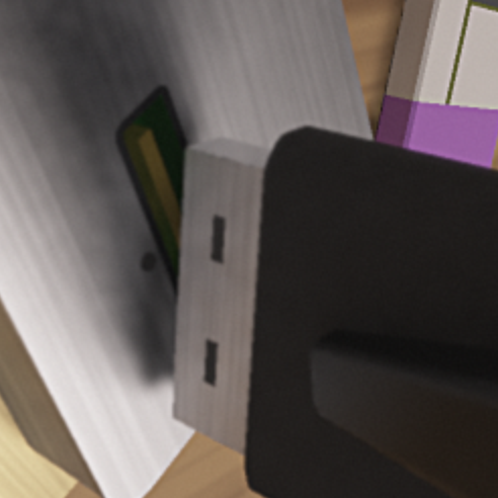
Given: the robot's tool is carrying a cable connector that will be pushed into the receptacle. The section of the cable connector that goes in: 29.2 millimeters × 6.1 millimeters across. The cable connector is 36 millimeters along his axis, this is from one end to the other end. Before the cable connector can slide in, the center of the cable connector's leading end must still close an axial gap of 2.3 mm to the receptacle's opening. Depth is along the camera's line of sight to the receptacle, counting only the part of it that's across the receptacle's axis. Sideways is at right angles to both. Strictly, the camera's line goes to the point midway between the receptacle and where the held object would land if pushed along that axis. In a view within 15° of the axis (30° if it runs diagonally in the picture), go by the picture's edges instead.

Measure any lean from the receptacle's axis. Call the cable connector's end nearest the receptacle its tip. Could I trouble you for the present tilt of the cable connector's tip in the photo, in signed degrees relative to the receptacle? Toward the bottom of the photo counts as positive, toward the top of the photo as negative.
+2°
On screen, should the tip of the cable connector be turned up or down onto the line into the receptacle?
up
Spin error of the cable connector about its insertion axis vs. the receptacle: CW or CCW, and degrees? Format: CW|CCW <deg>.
CW 30
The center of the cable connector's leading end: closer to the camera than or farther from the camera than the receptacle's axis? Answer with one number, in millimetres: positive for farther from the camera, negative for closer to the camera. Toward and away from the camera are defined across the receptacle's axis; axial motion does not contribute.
2.3
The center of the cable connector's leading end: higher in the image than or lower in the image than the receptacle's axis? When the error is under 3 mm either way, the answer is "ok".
lower
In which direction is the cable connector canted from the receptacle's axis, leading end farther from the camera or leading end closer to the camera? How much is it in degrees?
closer, 1 degree
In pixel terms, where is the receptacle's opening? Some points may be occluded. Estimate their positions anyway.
[182, 221]
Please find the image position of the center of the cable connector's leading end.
[195, 278]
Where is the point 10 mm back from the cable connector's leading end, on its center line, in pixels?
[281, 311]
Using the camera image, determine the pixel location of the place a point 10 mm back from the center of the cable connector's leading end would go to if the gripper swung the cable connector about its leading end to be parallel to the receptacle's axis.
[279, 314]
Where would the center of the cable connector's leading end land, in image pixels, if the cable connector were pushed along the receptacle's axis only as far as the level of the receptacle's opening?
[177, 270]
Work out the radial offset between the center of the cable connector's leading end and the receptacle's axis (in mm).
5.4 mm
